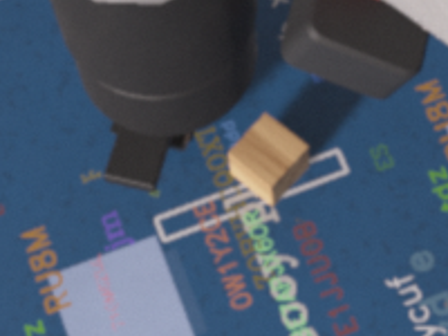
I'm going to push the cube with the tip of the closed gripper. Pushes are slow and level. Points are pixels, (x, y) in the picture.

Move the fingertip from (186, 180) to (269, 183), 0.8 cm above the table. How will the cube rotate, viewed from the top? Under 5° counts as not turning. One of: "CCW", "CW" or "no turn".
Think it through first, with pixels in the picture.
In the picture, it goes mostly right.
The center of mass is at (269, 160).
The push's line passes below the center of mass.
Pushing right, below the center of mass, turns it counterclockwise.
Answer: CCW
